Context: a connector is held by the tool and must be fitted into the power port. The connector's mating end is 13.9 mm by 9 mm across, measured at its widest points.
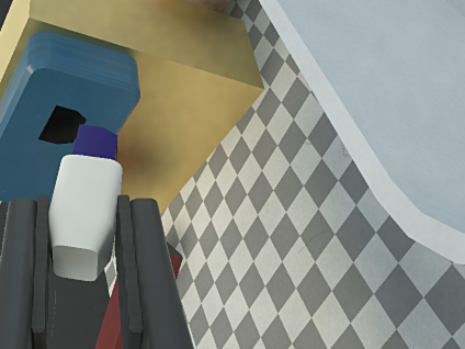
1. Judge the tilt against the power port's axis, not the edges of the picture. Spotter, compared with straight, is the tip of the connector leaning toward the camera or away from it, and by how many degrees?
Away from the camera, 1.7°
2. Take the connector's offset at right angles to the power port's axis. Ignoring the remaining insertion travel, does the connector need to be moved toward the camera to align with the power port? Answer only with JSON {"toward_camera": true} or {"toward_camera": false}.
{"toward_camera": false}
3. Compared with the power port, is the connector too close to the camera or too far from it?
Too close
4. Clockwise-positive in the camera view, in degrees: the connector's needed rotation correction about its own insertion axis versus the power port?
22.0°
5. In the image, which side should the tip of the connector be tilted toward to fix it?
Left
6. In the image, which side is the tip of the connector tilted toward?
Right
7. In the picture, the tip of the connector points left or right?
right
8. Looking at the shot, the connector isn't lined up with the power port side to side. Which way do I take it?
Left
